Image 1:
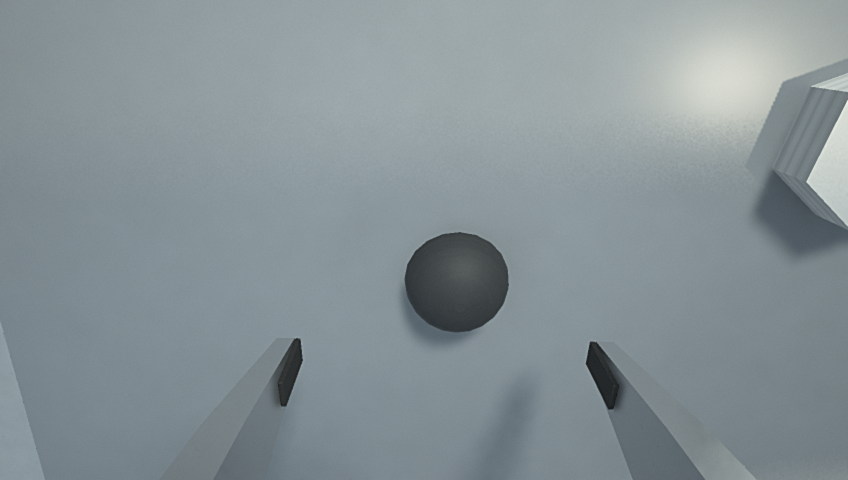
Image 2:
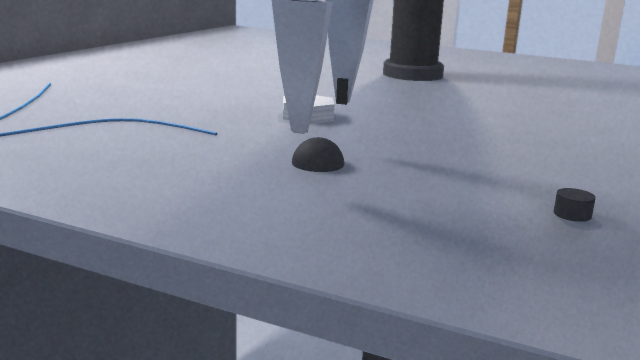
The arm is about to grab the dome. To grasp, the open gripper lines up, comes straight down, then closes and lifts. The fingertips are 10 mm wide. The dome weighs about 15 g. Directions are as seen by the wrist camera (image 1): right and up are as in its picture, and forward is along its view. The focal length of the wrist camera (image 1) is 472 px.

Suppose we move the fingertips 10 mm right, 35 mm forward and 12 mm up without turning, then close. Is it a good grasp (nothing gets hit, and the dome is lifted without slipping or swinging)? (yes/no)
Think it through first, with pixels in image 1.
Open fingertips: [345, 301] and [581, 304]
Their height above the table: 7 mm
Way in: clear.
The fingers overlap it by 16 mm from their tips.
Width at the pads: 42 mm
Once gripped, the pads press on it about 25° from head-on.
Weight: about 15 g
Center of mass: [457, 289], 8 mm horizontally from the middle of where it's gripped
The pads can hold that.
Answer: yes

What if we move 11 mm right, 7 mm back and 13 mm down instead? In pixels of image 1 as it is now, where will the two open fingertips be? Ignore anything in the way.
[329, 391] and [626, 394]

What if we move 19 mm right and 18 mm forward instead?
[362, 338] and [619, 341]

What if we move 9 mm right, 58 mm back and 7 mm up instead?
[275, 377] and [707, 382]

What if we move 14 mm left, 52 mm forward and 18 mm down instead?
[301, 362] and [520, 364]

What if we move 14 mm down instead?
[302, 387] and [587, 390]

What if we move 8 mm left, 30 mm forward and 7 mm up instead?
[300, 315] and [543, 318]
